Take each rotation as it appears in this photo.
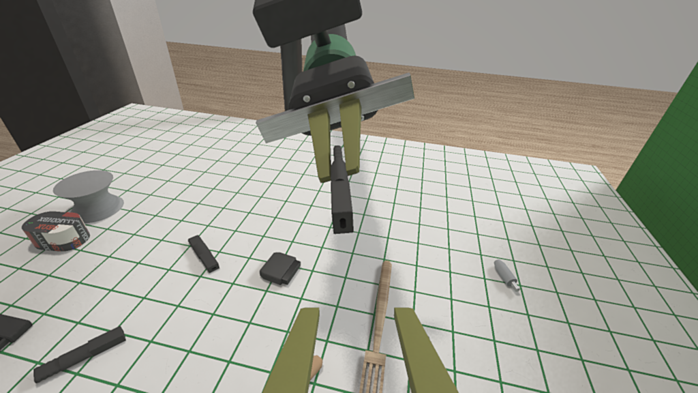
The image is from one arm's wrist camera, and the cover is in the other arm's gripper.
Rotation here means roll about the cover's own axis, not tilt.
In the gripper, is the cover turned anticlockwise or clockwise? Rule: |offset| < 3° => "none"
clockwise
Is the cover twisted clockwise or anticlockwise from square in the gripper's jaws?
clockwise
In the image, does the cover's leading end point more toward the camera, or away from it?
toward
